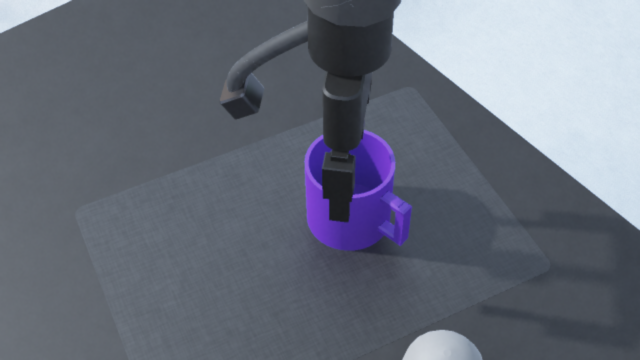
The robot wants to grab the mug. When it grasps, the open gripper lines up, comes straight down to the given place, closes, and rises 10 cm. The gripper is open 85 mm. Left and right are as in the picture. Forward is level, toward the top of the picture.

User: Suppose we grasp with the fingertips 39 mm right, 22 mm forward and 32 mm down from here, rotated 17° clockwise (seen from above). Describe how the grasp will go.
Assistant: It slips out as the fingers close.
